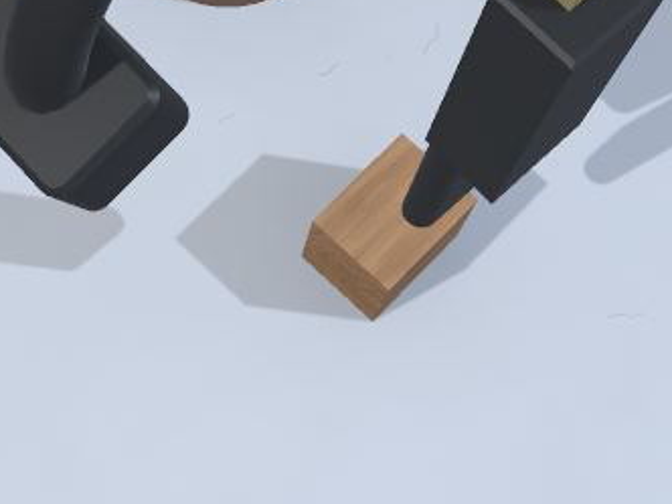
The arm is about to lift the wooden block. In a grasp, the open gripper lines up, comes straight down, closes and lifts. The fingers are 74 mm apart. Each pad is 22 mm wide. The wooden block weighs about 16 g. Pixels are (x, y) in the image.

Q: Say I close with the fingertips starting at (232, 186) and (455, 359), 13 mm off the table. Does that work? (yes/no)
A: yes
